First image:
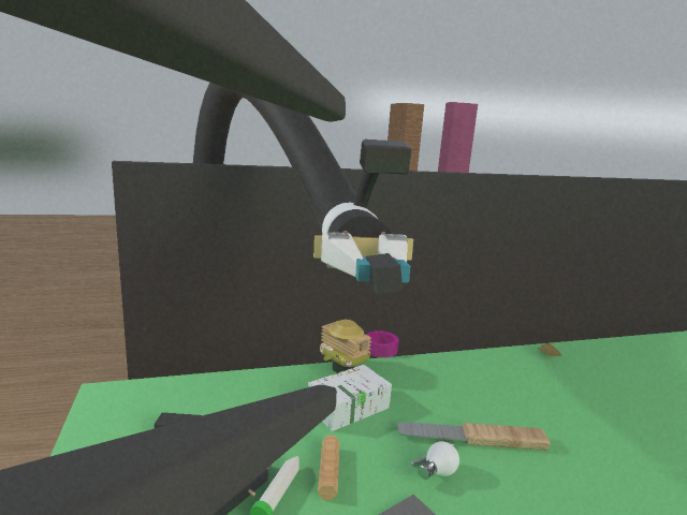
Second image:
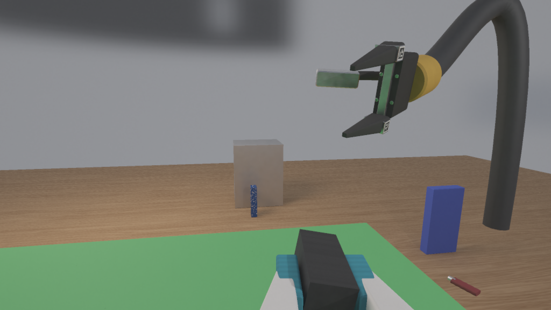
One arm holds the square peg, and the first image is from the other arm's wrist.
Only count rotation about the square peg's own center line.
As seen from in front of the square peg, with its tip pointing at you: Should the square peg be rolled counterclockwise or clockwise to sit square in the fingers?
Clockwise

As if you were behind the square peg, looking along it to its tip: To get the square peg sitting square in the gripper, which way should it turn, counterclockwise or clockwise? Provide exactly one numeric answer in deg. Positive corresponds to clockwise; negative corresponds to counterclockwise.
-10

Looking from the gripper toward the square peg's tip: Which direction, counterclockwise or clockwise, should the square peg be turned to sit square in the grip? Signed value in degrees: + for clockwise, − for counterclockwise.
-10

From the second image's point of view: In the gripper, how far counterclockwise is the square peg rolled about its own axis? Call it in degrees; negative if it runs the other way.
-10
